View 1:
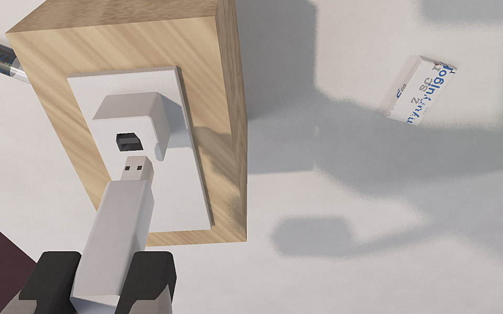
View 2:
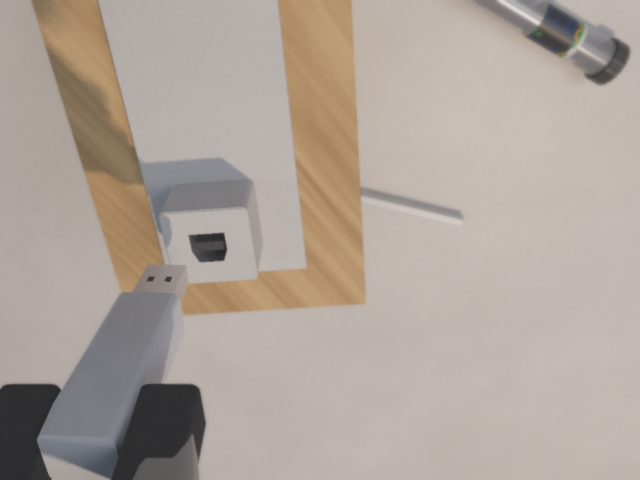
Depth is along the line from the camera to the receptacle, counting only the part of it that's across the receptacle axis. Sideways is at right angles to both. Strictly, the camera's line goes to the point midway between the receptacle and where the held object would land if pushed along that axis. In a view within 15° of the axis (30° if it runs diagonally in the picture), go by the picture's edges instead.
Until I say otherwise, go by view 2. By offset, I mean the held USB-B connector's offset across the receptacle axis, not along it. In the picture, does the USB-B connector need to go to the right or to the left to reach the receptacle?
It needs to go to the right.

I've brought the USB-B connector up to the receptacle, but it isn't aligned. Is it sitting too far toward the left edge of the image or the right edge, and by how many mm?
The left edge, 5.7 mm

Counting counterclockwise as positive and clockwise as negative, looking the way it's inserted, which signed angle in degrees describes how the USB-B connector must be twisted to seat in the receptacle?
5°

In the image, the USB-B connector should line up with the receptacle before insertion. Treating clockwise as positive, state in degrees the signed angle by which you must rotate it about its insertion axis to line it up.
-5°

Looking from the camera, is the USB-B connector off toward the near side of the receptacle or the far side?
Far side

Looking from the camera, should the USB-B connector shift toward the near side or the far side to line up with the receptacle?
Near side

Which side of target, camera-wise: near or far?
Far.

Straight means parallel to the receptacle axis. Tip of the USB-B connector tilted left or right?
Right
